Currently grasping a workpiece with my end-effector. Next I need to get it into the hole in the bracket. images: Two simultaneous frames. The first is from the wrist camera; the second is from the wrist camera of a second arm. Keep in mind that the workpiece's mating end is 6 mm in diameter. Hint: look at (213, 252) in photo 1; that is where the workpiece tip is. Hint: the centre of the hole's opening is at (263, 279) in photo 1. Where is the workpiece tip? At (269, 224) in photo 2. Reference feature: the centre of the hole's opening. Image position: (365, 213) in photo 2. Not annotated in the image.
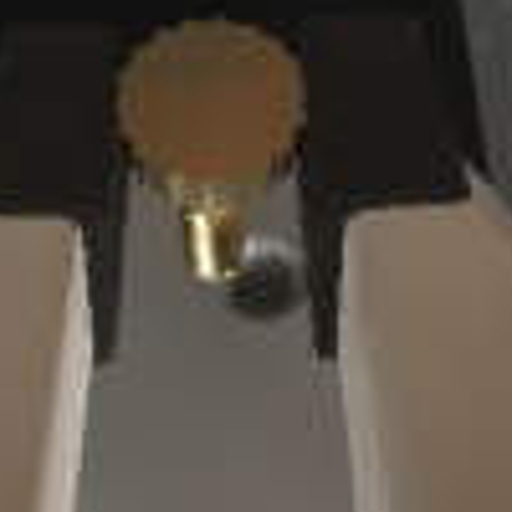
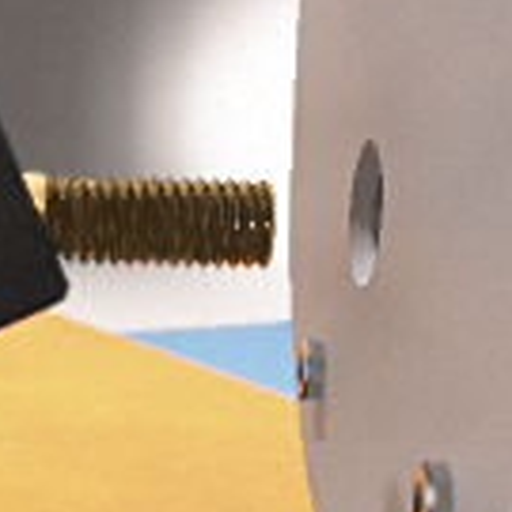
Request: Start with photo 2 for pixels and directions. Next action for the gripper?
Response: Move the workpiece 0.8 mm up in the image and 4.9 mm farther from the camera. Then push it straight in.
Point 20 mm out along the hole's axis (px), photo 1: (270, 196)
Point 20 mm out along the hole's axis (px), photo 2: (64, 208)
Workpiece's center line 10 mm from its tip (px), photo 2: (113, 221)
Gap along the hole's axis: 7.2 mm
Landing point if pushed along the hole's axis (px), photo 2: (381, 226)
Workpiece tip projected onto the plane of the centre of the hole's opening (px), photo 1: (213, 279)
